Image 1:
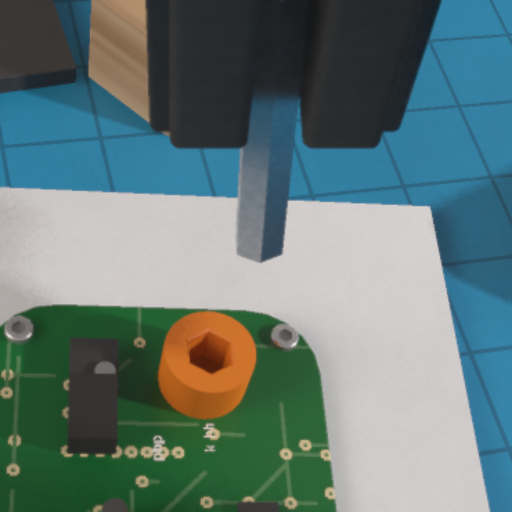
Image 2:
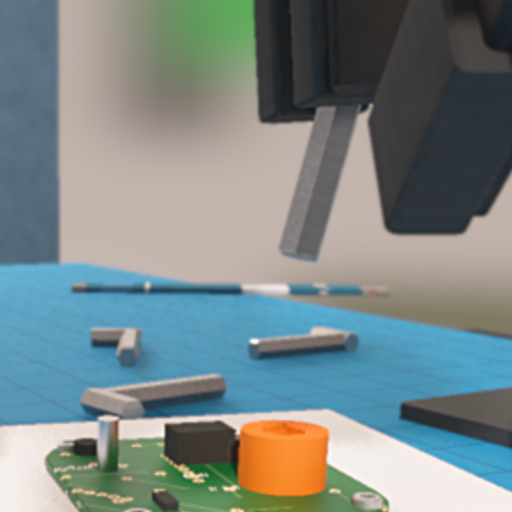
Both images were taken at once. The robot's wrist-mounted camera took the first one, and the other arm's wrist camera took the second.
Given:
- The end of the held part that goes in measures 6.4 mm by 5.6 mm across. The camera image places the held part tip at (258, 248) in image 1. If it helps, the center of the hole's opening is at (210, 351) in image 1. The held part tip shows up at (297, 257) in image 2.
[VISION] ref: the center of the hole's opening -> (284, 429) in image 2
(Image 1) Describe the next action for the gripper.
Tilt the held part's upper end 10° right and 14° closer to the camera, pivoting on its leading end. Twist it 3° counterclockwise, as seen from its upper end. Move the held part 2 mm left. Then push it straight in.
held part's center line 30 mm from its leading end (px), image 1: (277, 12)
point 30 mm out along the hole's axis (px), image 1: (246, 227)
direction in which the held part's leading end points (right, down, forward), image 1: [0.00, 0.70, 0.72]
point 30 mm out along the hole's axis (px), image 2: (296, 232)
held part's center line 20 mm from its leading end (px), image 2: (335, 121)
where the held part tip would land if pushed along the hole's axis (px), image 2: (286, 432)
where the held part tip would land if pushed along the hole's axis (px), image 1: (224, 355)
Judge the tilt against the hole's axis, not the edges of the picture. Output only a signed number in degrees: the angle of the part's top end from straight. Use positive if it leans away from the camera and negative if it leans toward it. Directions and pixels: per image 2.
12
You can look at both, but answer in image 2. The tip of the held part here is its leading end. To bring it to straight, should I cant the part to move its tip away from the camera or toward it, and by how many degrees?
Tip away from the camera, 12°
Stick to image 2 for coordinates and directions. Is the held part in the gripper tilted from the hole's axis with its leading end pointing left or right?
left
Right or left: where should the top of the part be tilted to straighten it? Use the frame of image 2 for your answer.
left
